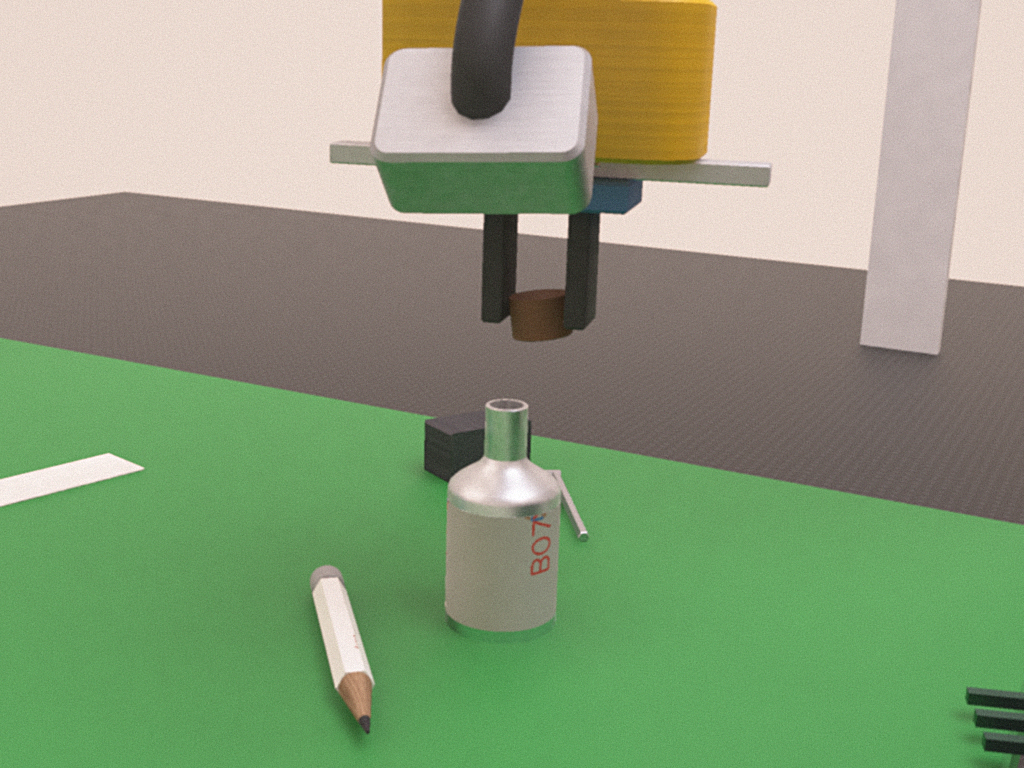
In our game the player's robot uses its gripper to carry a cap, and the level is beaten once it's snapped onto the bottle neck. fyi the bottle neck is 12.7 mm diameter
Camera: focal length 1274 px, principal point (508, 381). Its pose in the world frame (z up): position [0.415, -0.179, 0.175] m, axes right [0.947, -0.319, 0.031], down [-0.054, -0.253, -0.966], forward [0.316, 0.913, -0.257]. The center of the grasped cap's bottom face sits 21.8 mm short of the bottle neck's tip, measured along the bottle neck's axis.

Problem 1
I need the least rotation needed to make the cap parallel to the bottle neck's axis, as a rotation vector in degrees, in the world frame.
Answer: [4, 6, 0]
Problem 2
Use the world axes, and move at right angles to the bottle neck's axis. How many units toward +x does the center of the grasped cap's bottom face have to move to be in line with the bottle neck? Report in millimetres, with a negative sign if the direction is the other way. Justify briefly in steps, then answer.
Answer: Move to the right ≈ -9.9 mm, along [0.94, -0.34, 0.00]
Move further from the camera ≈ 0.4 mm, along [0.34, 0.94, 0.00]
x: -9.9 × 0.94 + 0.4 × 0.34 = -9.2 mm
=> -9.2
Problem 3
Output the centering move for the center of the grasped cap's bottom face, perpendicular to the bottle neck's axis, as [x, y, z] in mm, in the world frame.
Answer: [-9.2, 3.7, 0.0]
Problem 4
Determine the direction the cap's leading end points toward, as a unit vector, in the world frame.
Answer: [0.11, -0.07, -0.99]
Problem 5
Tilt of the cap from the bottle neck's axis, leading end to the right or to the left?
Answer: Right
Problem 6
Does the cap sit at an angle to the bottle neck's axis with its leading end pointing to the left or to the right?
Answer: Right
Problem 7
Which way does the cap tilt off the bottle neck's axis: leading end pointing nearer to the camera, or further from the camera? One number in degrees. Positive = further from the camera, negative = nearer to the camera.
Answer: -1
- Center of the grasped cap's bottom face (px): (542, 335)
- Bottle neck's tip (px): (506, 404)
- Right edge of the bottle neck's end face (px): (528, 405)
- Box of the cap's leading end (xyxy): [512, 328, 573, 342]
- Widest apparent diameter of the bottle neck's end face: 42 px
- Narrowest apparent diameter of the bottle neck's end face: 12 px
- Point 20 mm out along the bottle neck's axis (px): (509, 339)
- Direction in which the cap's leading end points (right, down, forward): [0.10, 0.97, 0.23]
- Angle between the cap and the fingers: 7°
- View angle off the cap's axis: 79°
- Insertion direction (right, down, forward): [-0.03, 0.97, 0.26]
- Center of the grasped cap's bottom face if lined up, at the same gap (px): (509, 333)
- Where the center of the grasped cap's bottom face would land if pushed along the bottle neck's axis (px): (539, 406)
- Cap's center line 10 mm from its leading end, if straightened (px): (544, 302)
